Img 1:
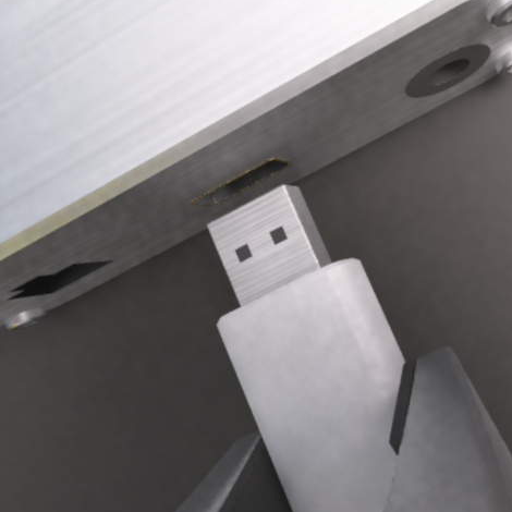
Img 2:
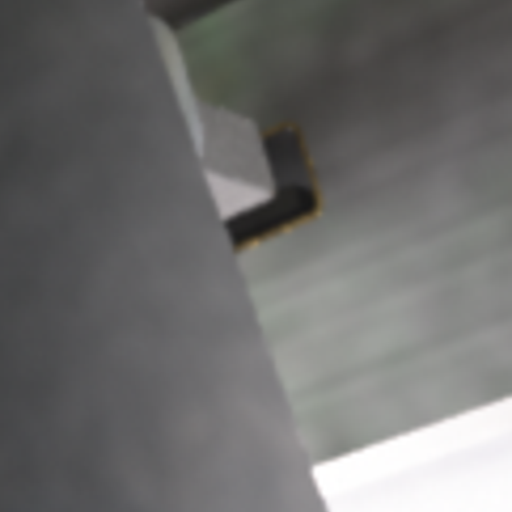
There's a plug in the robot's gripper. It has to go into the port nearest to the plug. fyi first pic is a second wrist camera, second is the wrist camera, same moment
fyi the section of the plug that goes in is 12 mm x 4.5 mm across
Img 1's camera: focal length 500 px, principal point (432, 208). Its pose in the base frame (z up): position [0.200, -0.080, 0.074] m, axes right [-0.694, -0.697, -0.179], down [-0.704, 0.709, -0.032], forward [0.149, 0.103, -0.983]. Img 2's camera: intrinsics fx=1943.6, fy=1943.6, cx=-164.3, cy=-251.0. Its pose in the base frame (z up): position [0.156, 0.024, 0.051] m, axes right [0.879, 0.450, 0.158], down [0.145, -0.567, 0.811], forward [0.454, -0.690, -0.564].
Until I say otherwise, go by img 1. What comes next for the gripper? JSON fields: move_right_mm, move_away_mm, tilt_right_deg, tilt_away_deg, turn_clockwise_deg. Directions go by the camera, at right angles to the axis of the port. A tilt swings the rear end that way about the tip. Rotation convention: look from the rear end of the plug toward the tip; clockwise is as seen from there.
{"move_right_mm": -0.2, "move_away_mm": 0.0, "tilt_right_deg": 0, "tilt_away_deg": 0, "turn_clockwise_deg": 0}

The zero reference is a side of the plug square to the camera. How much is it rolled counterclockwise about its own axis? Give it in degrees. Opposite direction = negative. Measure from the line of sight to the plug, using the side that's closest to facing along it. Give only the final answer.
27
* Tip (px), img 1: (253, 204)
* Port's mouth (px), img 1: (241, 182)
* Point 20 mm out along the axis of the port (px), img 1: (301, 321)
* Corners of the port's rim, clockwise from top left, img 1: (190, 203), (272, 158), (291, 163), (214, 204)
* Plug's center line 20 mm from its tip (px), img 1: (313, 344)
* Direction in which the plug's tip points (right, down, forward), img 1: [-0.42, -0.90, 0.11]
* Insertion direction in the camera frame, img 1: [-0.43, -0.90, 0.11]
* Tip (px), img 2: (179, 197)
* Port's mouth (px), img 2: (215, 208)
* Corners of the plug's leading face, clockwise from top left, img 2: (87, 199), (256, 119), (279, 195), (105, 273)
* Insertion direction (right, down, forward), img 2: [0.68, 0.32, 0.66]
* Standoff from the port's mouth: 3.3 mm
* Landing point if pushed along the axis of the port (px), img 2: (212, 207)
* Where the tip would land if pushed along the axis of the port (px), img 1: (243, 182)
